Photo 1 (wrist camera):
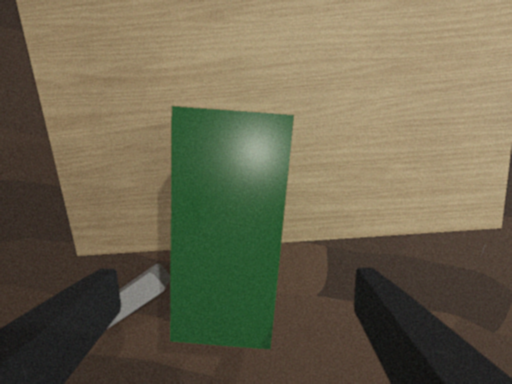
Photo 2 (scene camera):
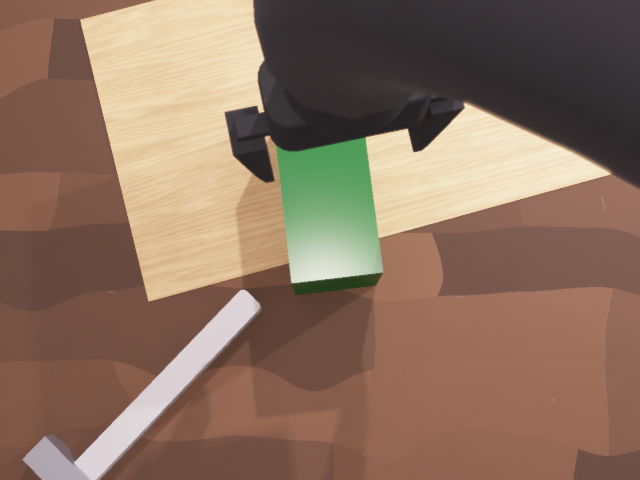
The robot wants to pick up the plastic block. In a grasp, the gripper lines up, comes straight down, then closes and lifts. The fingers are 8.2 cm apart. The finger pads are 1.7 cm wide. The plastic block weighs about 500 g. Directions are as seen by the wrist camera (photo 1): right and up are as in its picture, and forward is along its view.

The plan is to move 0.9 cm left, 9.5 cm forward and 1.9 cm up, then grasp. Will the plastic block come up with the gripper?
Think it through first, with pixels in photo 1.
Open fingertips: (176, 213) and (291, 212)
Their height above the table: 2.4 cm
Way in: clear.
The fingers overlap it by 5.1 cm from their tips.
Width at the pads: 5.9 cm
Once gripped, the pads press on it about 5° from head-on.
Weight: about 500 g
Center of mass: (233, 217), 0.2 cm horizontally from the middle of where it's gripped
The pads can hold that.
Answer: Yes
